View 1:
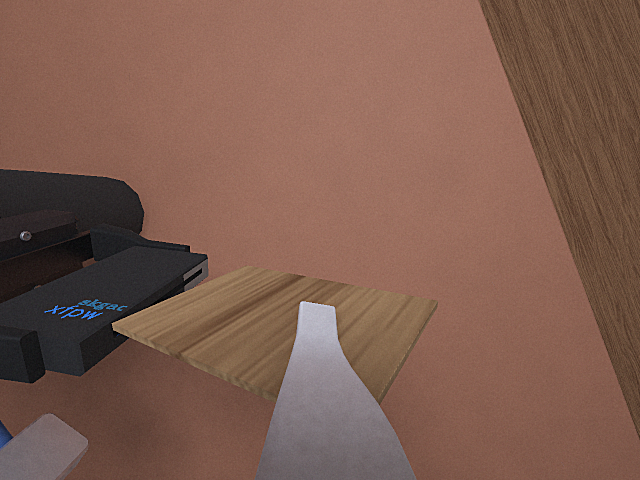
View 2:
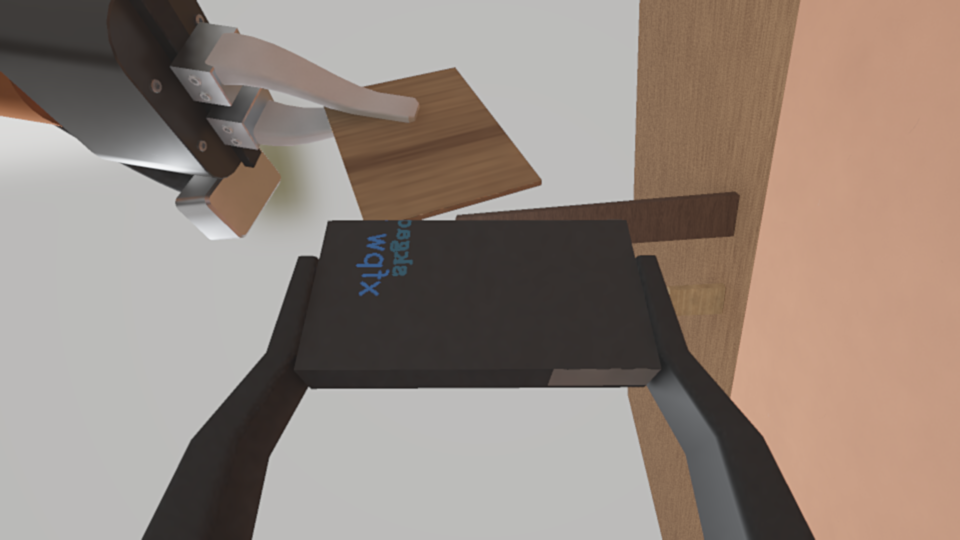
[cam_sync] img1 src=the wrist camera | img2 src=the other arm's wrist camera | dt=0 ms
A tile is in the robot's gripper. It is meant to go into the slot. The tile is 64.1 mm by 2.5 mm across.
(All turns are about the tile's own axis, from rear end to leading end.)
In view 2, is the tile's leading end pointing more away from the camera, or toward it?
Toward
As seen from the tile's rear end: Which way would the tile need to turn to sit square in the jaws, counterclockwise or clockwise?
Clockwise
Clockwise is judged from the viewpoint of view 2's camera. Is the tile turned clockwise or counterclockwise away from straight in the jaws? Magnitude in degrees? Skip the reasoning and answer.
Clockwise, 3 degrees
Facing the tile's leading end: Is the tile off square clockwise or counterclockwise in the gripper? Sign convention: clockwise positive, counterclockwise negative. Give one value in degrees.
+3
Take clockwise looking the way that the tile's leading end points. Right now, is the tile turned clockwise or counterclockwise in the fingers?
Counterclockwise
